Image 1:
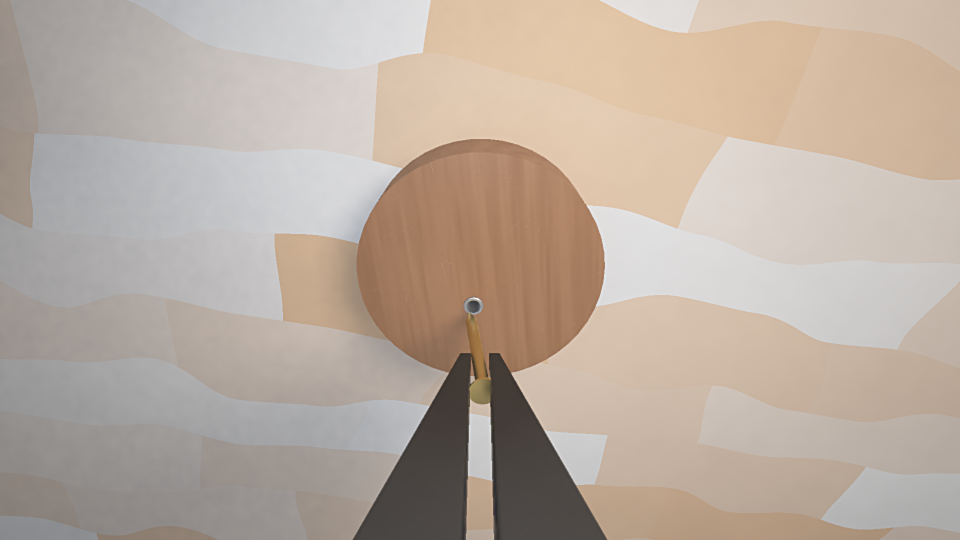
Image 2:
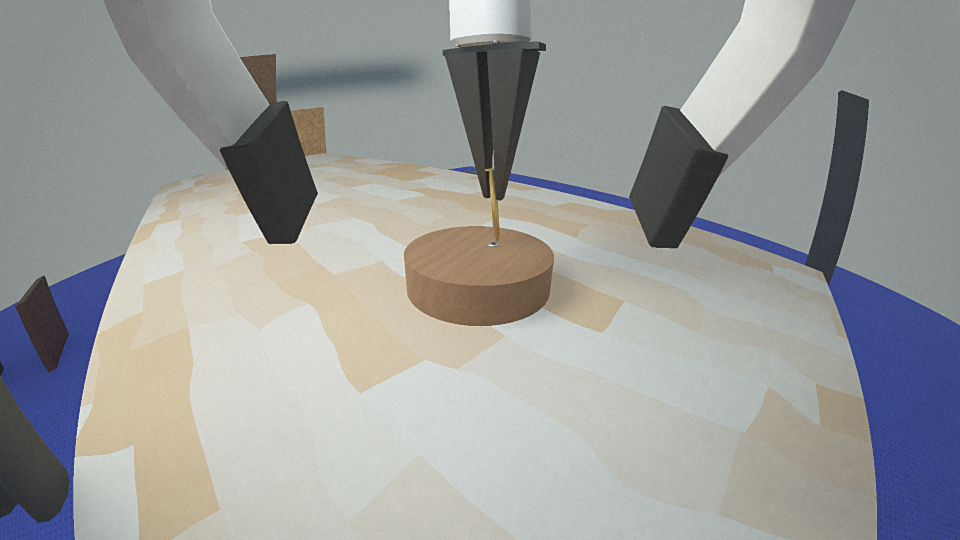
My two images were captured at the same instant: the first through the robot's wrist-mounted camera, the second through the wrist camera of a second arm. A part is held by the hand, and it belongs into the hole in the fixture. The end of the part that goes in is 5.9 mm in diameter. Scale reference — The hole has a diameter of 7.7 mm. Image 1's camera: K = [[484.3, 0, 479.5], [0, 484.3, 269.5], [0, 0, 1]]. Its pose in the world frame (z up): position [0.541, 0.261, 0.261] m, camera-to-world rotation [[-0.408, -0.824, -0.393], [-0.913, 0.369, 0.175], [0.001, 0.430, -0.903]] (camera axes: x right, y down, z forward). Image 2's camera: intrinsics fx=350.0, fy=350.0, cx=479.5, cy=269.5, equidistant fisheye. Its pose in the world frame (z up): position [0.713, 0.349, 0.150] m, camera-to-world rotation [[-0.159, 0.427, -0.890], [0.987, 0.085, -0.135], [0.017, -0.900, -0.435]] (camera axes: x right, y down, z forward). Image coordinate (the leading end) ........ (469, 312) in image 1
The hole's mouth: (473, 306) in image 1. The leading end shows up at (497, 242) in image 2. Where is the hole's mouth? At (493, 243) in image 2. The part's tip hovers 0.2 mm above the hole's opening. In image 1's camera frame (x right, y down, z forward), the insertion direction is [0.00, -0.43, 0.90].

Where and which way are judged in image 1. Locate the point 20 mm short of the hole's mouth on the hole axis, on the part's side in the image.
(472, 326)
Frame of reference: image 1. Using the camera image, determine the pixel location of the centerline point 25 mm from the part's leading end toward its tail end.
(474, 337)
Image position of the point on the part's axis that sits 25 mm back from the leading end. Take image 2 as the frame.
(495, 215)
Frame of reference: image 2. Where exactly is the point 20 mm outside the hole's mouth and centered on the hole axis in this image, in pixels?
(493, 222)
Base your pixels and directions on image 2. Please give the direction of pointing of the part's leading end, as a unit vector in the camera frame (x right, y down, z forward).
[0.08, 0.91, 0.40]
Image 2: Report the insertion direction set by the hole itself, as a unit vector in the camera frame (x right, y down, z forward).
[-0.02, 0.90, 0.44]
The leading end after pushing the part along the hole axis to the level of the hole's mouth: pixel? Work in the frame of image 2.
(497, 242)
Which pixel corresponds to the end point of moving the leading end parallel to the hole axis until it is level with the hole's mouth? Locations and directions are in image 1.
(469, 312)
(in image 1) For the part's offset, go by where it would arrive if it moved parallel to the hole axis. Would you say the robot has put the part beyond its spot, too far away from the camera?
Yes
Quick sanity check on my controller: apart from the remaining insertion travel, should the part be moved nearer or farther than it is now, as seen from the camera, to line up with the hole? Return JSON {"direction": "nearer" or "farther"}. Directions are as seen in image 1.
{"direction": "nearer"}
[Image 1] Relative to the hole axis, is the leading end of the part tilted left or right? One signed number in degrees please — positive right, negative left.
-6
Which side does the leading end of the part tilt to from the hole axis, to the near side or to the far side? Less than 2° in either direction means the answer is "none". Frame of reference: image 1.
none
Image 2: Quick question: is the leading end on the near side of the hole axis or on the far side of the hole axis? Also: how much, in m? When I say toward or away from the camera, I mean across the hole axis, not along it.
0.0022 m to the far side
